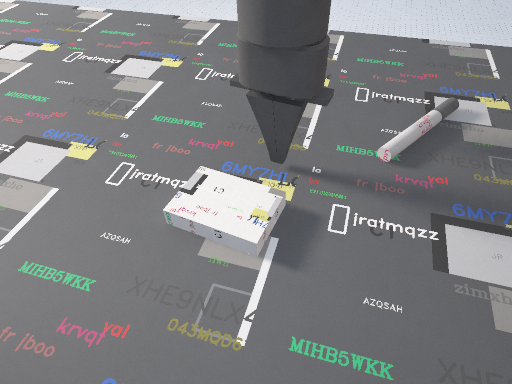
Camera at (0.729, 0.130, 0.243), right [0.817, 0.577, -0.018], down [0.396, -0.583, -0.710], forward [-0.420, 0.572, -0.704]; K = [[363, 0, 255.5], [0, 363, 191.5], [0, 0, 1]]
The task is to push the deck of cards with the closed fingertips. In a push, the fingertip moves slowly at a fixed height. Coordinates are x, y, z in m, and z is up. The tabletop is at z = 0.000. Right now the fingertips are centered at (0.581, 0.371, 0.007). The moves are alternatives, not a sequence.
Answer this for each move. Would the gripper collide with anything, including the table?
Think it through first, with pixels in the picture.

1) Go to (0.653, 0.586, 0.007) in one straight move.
Path of the gripper's tip: (278, 160) to (418, 90)
Height above the table: 0.007 m to 0.007 m
Nothing is in the way.
Answer: No

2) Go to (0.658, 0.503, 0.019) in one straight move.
Path of the gripper's tip: (278, 160) to (402, 113)
Height above the table: 0.007 m to 0.019 m
Nothing is in the way.
Answer: No

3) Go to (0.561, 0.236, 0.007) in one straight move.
Path of the gripper's tip: (278, 160) to (168, 240)
Height above the table: 0.007 m to 0.007 m
After 0.046 m, a finger hits the deck of cards at (235, 176).
Answer: Yes

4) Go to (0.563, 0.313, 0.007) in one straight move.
Path of the gripper's tip: (278, 160) to (229, 186)
Height above the table: 0.007 m to 0.007 m
After 0.049 m, a finger hits the deck of cards at (228, 174).
Answer: Yes

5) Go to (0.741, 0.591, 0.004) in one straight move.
Path of the gripper's tip: (278, 160) to (494, 111)
Height above the table: 0.007 m to 0.004 m
After 0.130 m, a finger hits the marker at (396, 136).
Answer: Yes
